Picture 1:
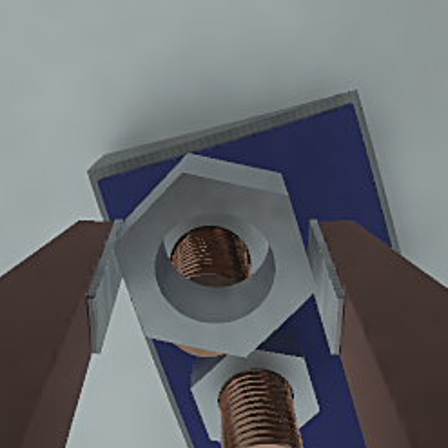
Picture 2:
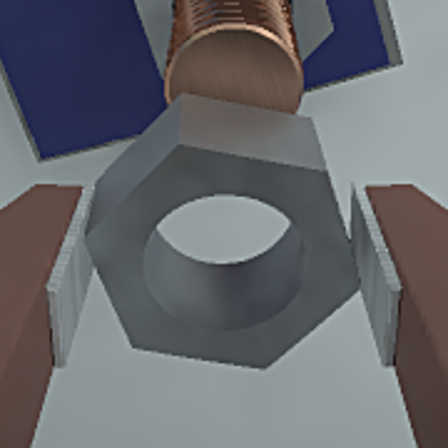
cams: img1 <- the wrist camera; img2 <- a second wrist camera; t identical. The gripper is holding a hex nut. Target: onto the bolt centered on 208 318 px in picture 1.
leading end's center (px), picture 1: (216, 239)
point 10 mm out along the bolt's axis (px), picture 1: (208, 343)
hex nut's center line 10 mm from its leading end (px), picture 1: (215, 261)
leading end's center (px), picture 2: (222, 203)
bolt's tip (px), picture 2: (234, 89)
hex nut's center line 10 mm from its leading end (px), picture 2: (224, 248)
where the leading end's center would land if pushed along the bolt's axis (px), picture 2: (222, 199)
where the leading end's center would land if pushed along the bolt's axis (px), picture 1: (216, 237)
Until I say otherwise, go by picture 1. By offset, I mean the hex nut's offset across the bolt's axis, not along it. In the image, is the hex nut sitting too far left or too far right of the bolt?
Right
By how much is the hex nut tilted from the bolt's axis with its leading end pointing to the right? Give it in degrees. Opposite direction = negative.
1
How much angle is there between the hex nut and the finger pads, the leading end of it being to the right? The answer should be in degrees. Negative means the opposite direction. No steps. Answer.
1
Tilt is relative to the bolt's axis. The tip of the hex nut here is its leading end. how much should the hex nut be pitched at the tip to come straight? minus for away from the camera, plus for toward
-2°
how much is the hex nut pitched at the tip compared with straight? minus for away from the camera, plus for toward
+2°
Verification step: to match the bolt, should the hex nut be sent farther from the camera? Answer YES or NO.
YES
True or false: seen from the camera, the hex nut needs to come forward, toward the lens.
False
